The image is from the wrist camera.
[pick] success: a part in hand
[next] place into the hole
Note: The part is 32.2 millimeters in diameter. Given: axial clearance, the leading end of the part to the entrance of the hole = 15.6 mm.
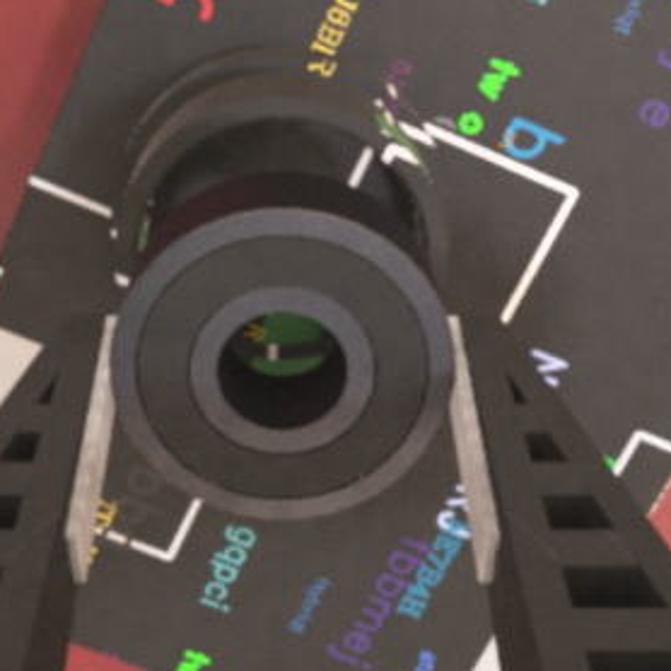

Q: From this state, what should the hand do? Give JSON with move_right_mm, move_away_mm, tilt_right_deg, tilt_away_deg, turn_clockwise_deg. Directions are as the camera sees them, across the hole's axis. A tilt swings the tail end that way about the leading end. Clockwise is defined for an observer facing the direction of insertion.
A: {"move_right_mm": -0.1, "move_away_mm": 0.0, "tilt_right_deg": 0, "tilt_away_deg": 0, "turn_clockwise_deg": 0}
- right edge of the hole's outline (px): (423, 258)
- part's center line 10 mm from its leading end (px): (282, 370)
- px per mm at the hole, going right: 8.7
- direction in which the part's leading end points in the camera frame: [0.00, -0.26, 0.97]
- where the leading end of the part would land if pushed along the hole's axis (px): (282, 258)
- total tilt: 0°
